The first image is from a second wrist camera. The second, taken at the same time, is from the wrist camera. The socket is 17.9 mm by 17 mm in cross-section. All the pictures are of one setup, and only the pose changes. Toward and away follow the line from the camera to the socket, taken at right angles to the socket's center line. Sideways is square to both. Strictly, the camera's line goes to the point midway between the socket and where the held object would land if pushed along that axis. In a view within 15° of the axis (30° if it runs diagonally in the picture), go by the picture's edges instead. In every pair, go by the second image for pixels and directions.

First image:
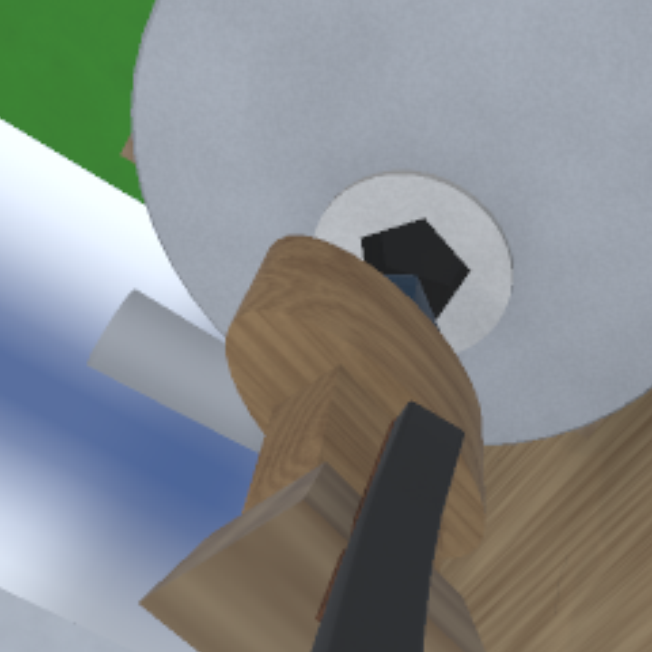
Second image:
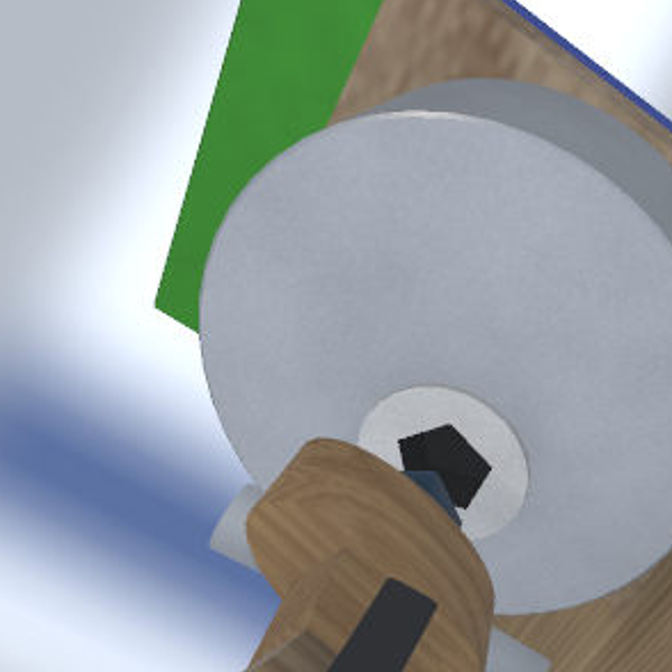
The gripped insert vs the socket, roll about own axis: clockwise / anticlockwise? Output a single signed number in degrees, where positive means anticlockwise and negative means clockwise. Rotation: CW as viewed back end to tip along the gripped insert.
-21
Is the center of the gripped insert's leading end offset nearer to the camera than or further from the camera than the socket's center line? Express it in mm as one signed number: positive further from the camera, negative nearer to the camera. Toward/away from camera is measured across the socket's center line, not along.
2.1
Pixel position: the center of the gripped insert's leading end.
[416, 499]
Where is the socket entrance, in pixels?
[443, 467]
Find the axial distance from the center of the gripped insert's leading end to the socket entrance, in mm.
11.6

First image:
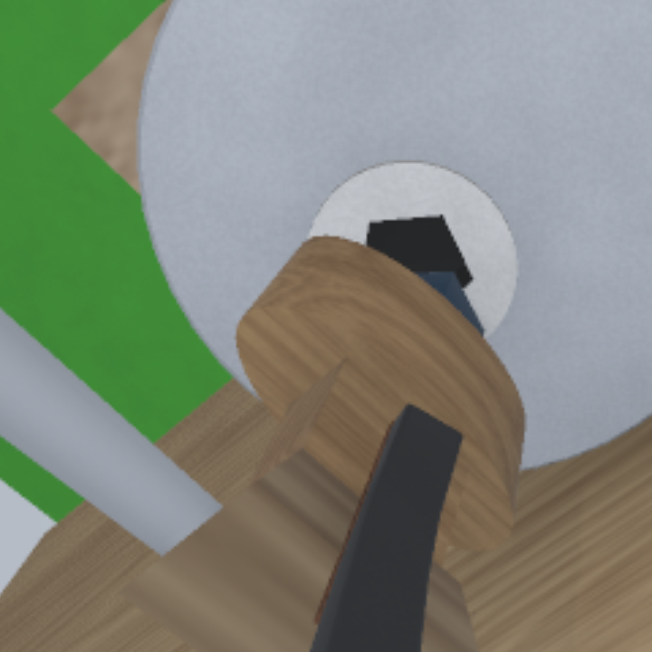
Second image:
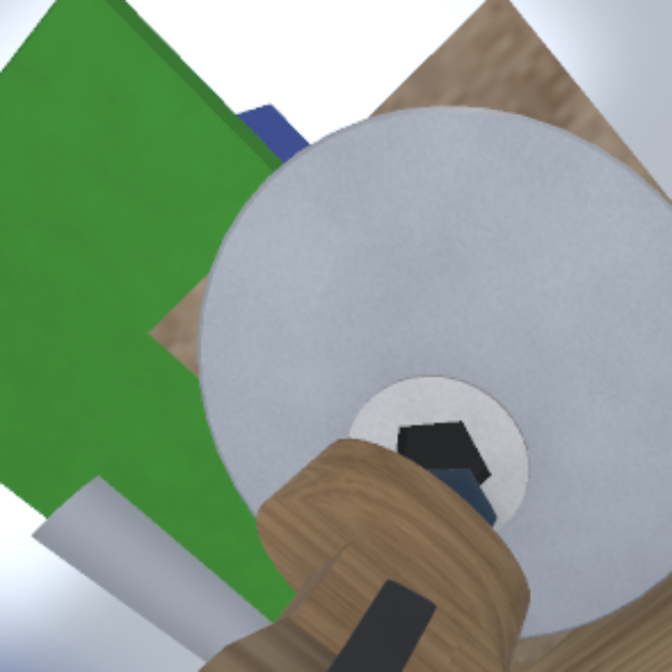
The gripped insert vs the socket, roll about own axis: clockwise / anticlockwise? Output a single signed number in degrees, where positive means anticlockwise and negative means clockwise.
1
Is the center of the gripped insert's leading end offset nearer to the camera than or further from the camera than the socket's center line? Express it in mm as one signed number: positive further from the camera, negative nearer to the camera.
3.6
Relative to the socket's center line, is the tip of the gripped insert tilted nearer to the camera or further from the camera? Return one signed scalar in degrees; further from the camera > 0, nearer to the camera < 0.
-13
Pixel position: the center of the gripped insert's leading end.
[453, 497]
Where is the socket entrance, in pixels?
[439, 464]
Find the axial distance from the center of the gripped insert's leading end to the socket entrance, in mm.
3.6

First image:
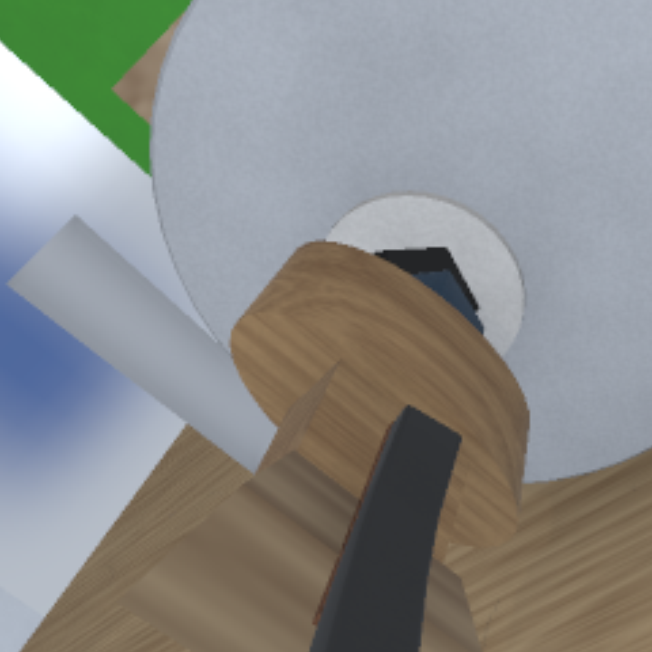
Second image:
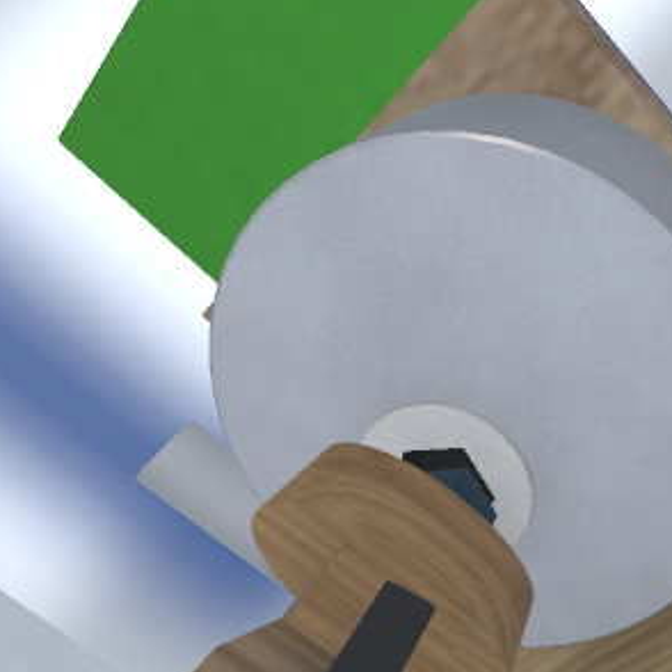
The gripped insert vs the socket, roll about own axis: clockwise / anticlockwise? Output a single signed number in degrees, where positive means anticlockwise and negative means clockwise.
3
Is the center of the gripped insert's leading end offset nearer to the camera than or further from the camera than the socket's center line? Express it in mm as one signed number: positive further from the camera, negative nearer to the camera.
0.3
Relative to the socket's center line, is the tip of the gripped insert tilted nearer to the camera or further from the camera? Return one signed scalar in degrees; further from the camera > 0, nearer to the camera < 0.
0
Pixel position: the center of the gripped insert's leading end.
[453, 498]
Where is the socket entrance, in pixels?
[444, 488]
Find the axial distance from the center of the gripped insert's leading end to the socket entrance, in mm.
0.9

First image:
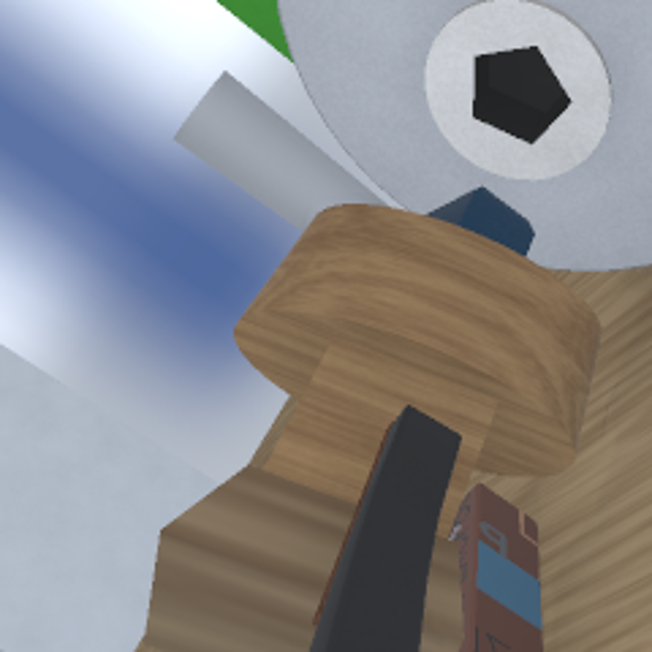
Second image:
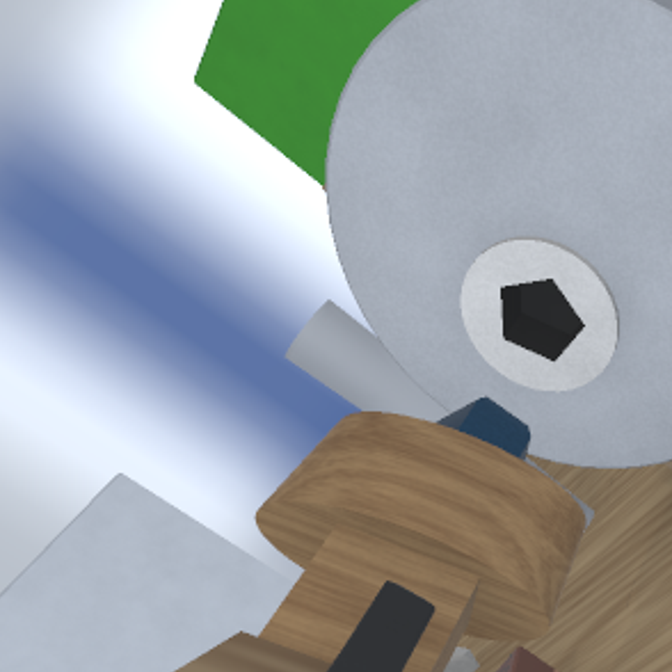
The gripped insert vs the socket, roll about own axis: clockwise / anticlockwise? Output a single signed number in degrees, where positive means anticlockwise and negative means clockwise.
20
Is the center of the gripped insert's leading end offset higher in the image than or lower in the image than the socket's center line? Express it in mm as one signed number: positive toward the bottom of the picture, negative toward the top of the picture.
2.6
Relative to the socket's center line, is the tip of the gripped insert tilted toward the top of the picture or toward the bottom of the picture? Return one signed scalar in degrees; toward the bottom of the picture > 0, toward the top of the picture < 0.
-6
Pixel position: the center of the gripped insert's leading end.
[492, 430]
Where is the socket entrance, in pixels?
[539, 319]
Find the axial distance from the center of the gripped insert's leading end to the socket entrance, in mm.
41.8

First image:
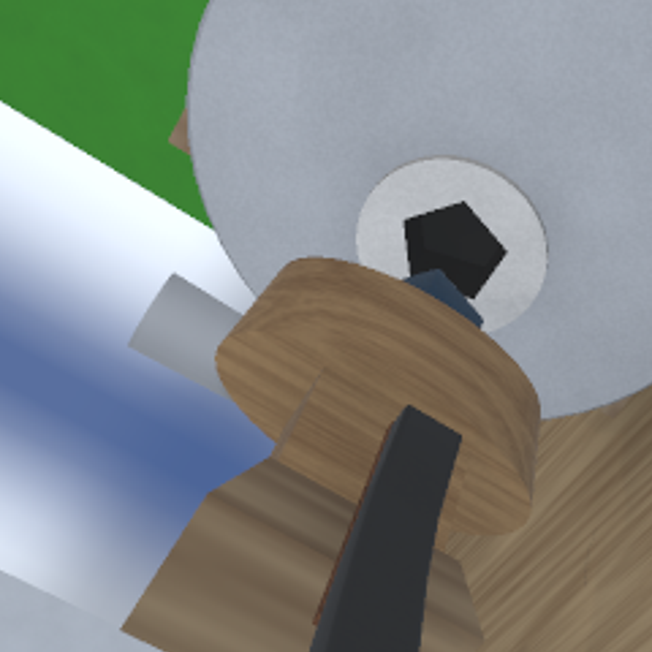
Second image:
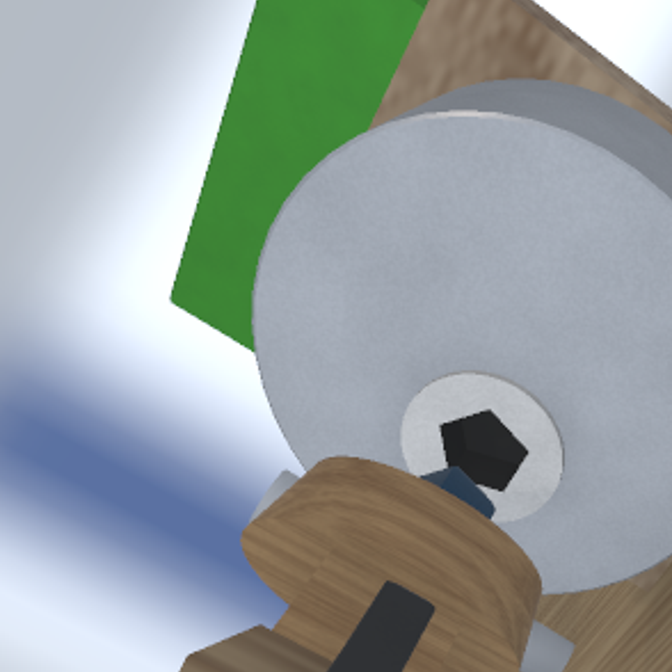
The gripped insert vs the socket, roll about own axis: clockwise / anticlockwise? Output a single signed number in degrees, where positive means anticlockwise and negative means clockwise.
0
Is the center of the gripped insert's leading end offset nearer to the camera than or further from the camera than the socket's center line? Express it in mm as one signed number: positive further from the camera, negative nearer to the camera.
0.0
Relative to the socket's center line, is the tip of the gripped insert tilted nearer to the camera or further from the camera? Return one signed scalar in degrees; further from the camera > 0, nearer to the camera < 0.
0
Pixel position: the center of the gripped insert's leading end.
[452, 499]
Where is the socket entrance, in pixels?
[482, 451]
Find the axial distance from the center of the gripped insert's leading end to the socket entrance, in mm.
21.8

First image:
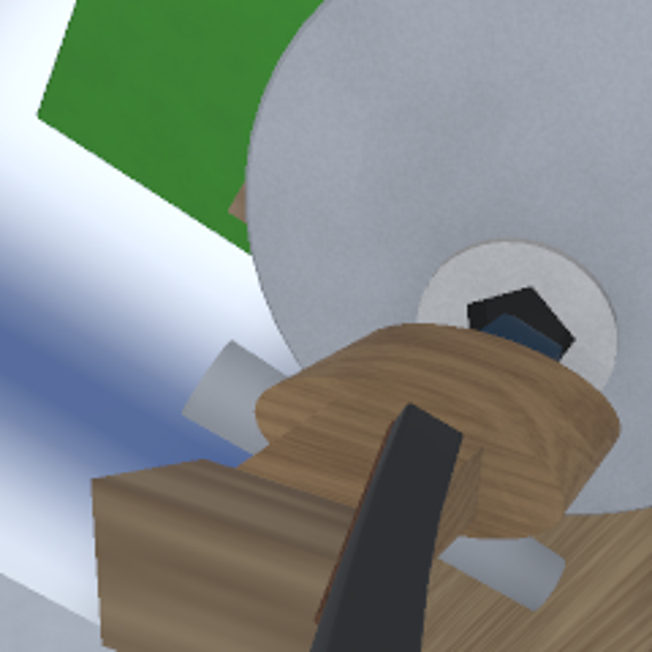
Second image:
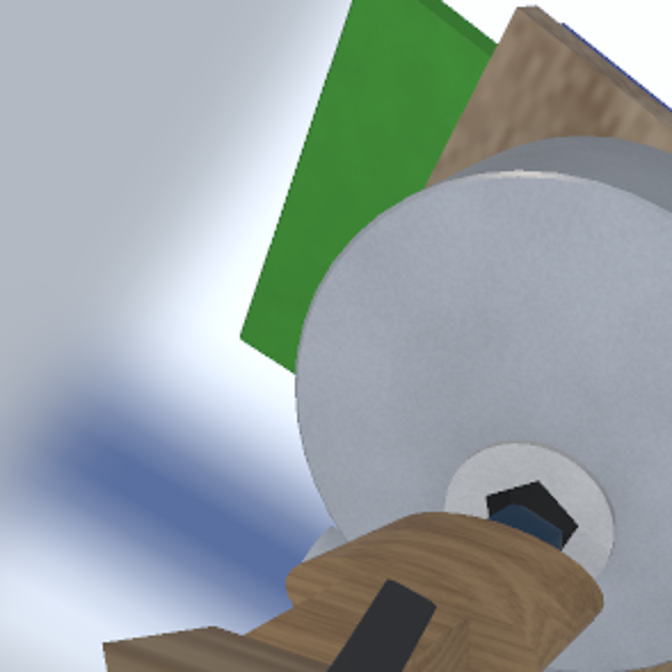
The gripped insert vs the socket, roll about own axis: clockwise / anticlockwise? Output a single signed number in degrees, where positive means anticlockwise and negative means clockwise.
27
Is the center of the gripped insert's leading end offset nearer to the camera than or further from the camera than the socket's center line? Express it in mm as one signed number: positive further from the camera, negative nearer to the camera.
0.5
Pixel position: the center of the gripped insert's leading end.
[534, 543]
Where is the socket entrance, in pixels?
[529, 524]
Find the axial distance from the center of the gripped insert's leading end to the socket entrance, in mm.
4.4
